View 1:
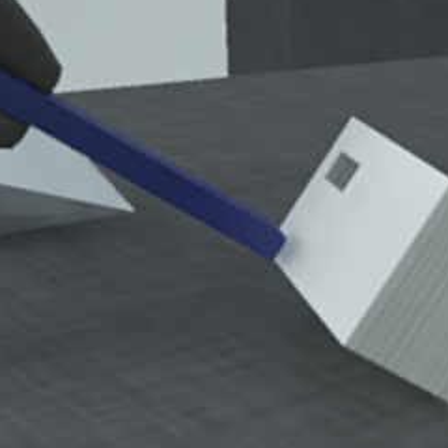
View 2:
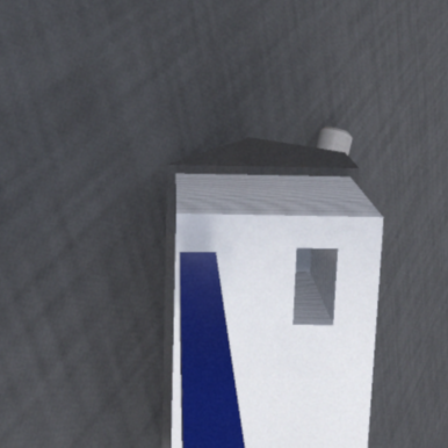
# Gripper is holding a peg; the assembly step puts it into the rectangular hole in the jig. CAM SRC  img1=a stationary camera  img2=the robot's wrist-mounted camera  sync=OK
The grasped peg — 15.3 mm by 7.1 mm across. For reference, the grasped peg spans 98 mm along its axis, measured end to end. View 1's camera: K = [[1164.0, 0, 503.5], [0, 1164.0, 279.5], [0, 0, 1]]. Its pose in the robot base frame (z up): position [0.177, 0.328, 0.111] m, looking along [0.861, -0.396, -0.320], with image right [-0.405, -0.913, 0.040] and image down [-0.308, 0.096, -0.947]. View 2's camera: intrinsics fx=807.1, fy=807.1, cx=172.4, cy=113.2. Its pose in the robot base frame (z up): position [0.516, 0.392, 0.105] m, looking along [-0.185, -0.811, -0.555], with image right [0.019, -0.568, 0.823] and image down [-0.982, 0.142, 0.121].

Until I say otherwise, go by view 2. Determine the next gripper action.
Move the peg 23 mm to the right and 8 mm away from the viewer. Then push it straight in.
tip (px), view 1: (274, 242)
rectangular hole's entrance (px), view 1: (342, 171)
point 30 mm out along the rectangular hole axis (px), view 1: (240, 106)
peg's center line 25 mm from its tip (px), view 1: (187, 192)
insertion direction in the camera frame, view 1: [0.73, 0.46, 0.51]
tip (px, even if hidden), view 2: (197, 286)
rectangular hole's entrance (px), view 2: (315, 287)
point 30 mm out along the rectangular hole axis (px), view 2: (346, 358)
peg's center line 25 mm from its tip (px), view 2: (201, 346)
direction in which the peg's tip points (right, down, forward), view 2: [0.00, -0.19, 0.98]
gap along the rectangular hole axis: 4 mm
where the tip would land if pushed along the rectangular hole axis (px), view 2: (196, 278)
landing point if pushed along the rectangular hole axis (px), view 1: (288, 250)
